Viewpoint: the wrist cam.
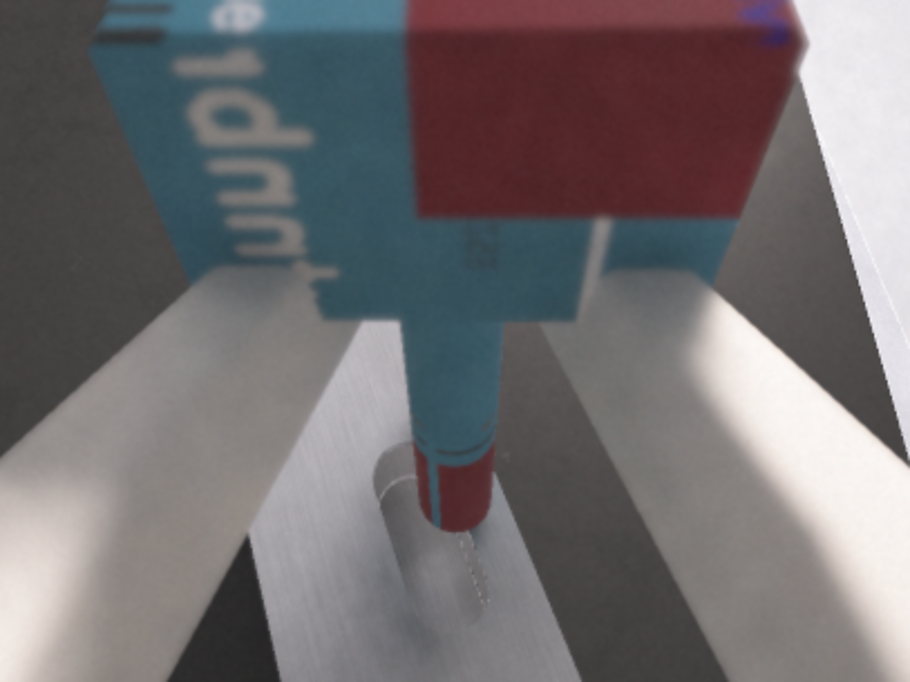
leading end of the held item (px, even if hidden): [455, 442]
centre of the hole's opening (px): [428, 530]
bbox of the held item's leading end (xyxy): [424, 366, 485, 527]
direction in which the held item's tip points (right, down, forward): [0.04, 0.64, 0.77]
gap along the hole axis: 0.2 mm
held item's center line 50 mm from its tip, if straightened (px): [455, 324]
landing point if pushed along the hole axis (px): [455, 442]
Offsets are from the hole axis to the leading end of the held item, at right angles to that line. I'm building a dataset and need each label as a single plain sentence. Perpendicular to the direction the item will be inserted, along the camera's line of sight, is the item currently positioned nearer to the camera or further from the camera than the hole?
It is positioned further from the camera.
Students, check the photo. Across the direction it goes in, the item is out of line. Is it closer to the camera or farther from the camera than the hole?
Farther
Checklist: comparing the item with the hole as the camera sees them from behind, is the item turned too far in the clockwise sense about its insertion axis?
Yes
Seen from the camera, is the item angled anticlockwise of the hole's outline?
No
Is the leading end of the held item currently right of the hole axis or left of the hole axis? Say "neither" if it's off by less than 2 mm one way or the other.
right
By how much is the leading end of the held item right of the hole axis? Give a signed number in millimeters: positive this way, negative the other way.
6.3
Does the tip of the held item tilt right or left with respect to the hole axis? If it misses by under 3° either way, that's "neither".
neither
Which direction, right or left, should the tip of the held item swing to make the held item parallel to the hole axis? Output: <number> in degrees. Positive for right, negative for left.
0
